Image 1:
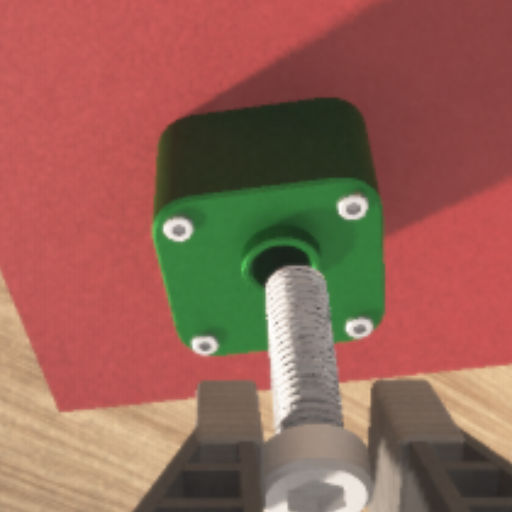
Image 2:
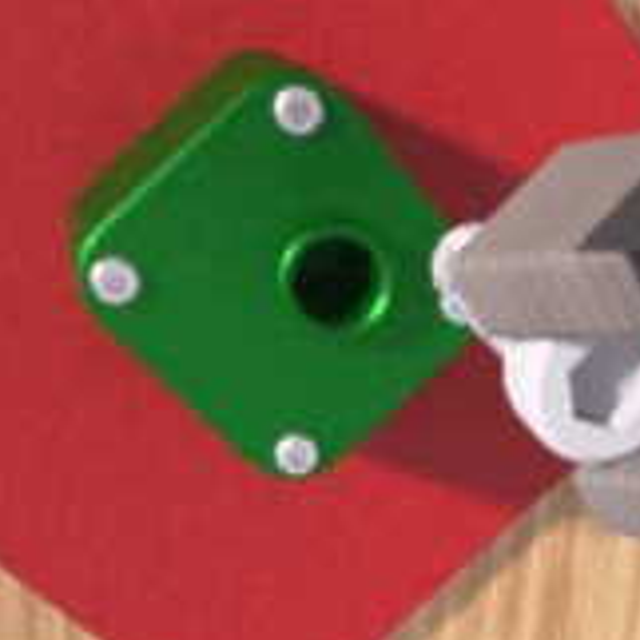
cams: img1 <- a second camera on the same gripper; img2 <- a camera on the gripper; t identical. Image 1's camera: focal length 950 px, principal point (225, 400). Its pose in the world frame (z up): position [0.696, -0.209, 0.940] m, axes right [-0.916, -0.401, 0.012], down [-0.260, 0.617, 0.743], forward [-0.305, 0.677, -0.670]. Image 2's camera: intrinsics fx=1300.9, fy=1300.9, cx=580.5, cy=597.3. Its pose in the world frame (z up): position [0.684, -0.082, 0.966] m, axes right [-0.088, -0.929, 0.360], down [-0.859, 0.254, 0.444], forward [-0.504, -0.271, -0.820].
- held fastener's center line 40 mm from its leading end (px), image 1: (314, 486)
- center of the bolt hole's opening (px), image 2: (339, 285)

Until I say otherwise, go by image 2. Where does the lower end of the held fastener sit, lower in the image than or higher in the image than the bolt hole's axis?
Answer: higher
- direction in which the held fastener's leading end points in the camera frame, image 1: [-0.01, -0.75, 0.66]
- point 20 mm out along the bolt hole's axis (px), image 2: (376, 329)

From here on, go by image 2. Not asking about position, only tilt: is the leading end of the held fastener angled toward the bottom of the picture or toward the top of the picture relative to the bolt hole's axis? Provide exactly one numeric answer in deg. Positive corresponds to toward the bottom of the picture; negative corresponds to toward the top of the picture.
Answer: 0
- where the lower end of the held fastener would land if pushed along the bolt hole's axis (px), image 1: (289, 213)

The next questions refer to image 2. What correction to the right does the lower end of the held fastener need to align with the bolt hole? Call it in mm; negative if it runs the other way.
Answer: -12

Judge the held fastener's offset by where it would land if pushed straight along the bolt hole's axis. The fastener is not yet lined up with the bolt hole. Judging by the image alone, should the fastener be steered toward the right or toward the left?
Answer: Toward the left
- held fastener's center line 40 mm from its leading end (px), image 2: (602, 376)
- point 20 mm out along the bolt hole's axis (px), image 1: (288, 346)
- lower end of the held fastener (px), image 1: (295, 286)
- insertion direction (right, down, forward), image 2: [-0.36, -0.44, 0.82]
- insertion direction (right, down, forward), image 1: [-0.01, -0.74, 0.67]
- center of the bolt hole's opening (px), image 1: (282, 271)
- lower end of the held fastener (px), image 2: (473, 266)
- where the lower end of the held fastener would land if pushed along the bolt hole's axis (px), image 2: (428, 230)
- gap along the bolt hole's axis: 19 mm
